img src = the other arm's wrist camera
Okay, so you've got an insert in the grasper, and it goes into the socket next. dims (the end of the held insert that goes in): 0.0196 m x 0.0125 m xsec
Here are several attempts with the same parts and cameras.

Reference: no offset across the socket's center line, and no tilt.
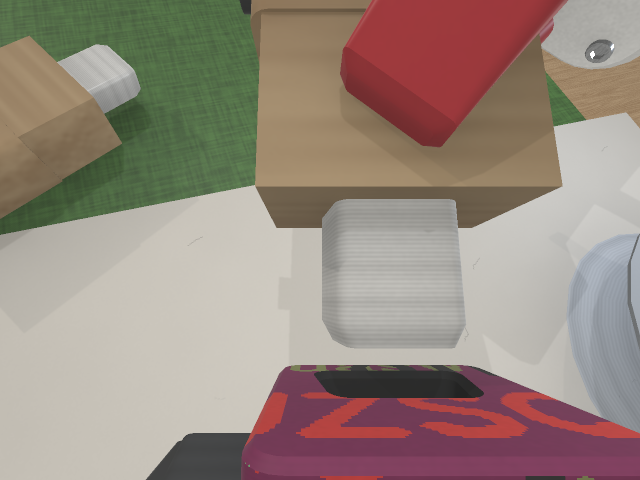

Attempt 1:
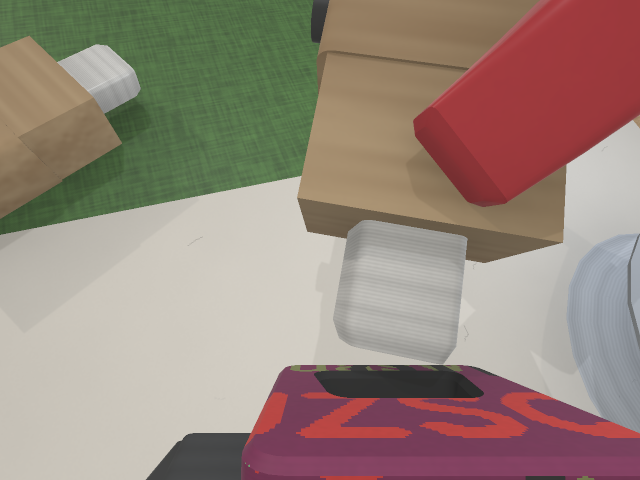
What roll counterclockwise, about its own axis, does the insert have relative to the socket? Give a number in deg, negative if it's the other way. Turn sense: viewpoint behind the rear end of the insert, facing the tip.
-3
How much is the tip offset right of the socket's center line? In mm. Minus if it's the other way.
0
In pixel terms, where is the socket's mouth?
[395, 382]
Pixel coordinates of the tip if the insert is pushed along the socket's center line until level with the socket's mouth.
[391, 371]
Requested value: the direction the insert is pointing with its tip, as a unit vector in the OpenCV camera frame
[-0.19, 0.96, -0.19]

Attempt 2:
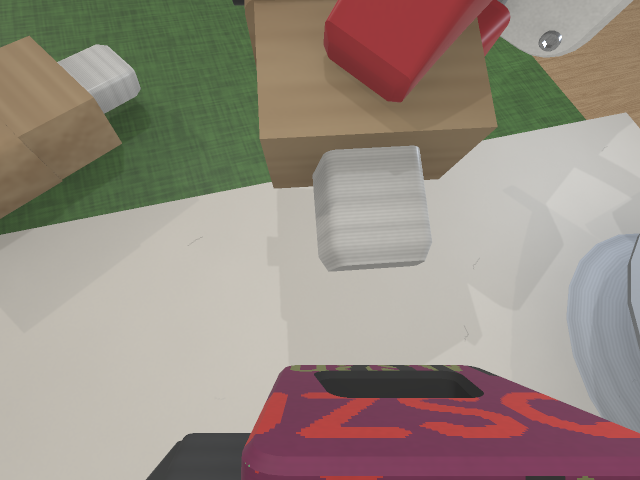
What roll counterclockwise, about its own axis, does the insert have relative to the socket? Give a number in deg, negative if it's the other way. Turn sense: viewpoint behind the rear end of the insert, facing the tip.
2
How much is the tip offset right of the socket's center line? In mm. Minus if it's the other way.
-2
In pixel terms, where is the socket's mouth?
[395, 382]
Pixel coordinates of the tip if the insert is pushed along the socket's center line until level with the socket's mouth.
[381, 368]
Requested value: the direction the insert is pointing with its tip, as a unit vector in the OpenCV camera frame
[0.07, 0.98, -0.18]

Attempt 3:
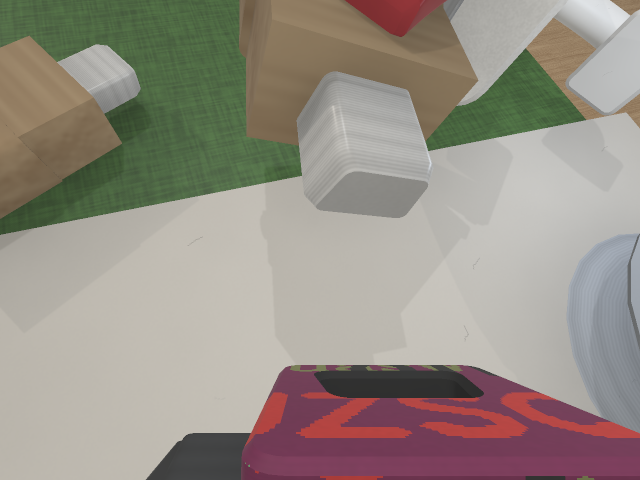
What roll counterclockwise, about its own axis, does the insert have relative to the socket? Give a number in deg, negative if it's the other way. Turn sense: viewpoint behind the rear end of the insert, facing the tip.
20
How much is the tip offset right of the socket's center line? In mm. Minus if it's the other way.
-2
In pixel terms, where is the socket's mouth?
[395, 382]
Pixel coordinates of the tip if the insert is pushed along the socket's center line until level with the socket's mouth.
[381, 380]
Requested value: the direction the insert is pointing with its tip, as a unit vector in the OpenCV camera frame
[0.10, 0.89, -0.45]

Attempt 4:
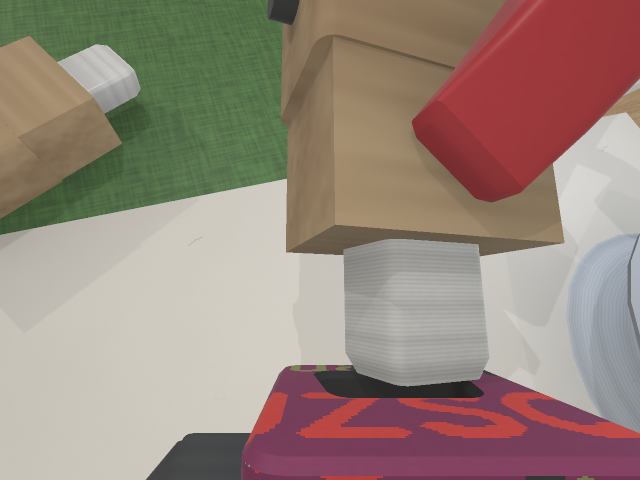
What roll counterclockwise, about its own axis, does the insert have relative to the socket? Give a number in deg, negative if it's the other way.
19
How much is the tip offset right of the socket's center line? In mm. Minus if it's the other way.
3
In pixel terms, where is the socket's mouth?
[395, 382]
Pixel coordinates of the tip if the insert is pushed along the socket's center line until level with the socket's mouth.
[420, 375]
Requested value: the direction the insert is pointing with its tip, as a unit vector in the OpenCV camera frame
[0.00, 0.98, -0.19]

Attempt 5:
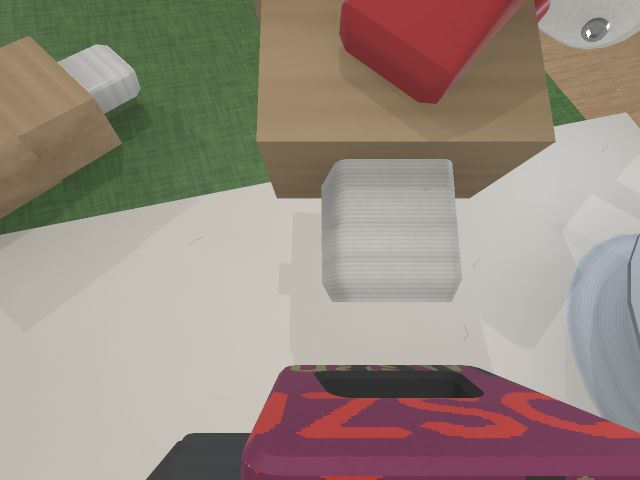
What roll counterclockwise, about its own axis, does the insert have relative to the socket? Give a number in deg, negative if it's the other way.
0
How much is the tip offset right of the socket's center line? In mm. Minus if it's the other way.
0
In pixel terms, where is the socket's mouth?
[395, 382]
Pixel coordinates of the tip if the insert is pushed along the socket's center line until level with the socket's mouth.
[395, 382]
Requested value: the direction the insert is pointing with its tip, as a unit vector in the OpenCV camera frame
[0.00, 0.98, -0.19]
